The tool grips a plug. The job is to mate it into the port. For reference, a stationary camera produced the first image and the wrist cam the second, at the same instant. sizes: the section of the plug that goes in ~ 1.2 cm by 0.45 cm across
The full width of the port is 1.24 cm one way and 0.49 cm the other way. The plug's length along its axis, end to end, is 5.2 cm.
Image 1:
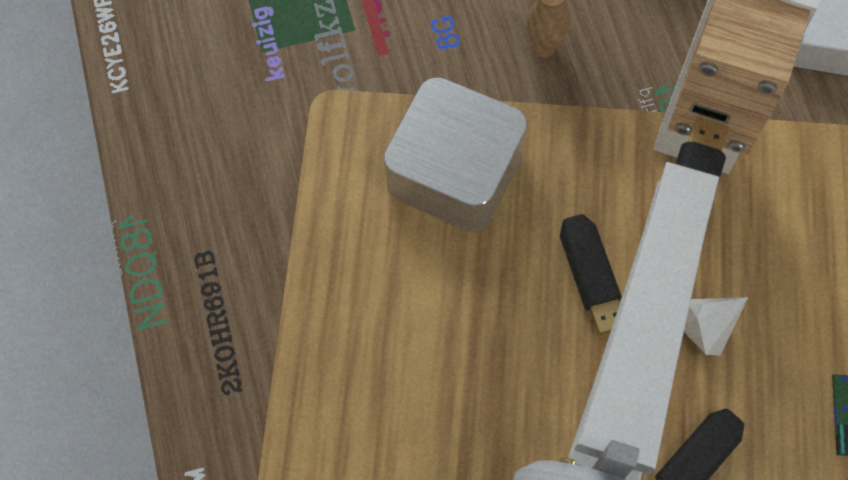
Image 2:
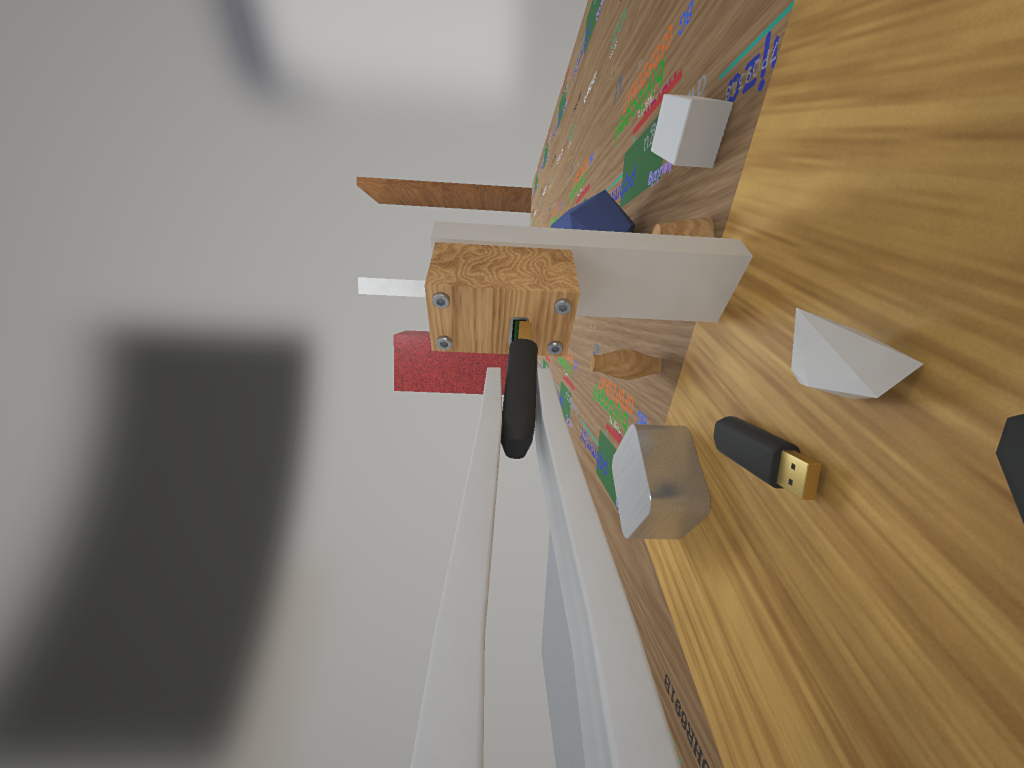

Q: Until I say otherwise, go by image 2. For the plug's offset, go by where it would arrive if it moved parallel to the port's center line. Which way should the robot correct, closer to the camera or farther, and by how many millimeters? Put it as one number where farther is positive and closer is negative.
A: +1.8 mm
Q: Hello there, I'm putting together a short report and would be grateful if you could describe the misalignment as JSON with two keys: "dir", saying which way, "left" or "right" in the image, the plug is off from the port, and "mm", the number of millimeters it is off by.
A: {"dir": "right", "mm": 2.2}
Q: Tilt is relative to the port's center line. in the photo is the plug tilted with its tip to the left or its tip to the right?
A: right
